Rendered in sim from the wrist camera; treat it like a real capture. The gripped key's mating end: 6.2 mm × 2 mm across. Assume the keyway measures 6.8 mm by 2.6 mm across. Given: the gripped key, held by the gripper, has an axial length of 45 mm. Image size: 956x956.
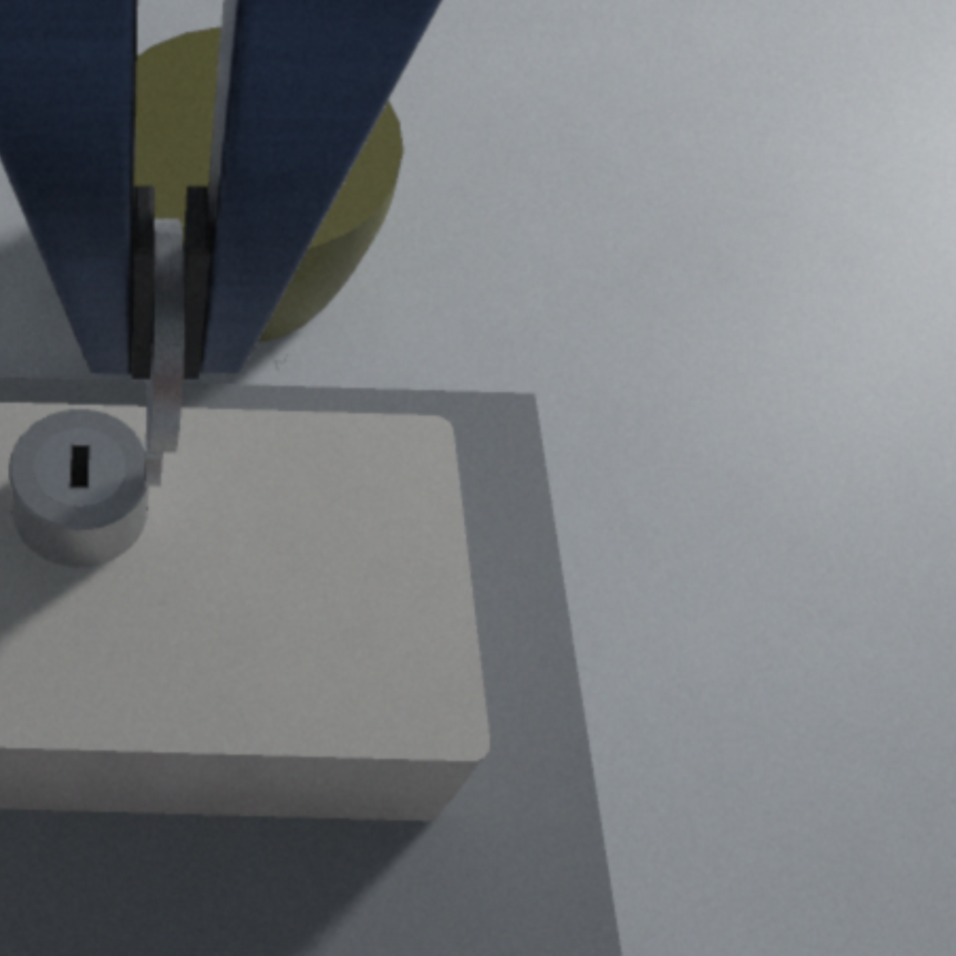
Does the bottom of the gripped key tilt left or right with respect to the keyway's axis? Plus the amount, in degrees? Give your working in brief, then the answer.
Bottom at (151, 477)
30 mm back along its center line: (162, 347)
If it were straight, that would be at (163, 342)
The difference has a component of 0.5 px left
At about 8.83 px/mm, that's 0.5 / 8.83 = 0.1 mm
Its upper end leans asin(0.1 / 30) = 0° that way
So: 0 degrees
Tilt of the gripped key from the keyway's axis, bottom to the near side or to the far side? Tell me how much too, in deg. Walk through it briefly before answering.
If it were straight, the gripped key would be seen about 31° from end-on
It's seen about 29° from end-on
Its upper end leans 31 - 29 = 2° to the near side, so its bottom points to the far side
So: Far side, 2 degrees
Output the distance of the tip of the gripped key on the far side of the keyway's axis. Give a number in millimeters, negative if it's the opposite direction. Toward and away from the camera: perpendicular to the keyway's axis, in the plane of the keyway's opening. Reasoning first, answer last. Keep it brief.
Bottom at (151, 477), keyway at (79, 466)
Gap along the axis ≈ 0.2 mm
Pushed straight in, it lands at (151, 478)
Its miss has a component of 8.9 px to the near side
Scale that way ≈ 6.45 px/mm
Offset = 8.9 / 6.45 = 1.4 mm
So: -1.4
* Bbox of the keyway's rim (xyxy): [69, 444, 90, 488]
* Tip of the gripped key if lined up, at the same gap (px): (79, 465)
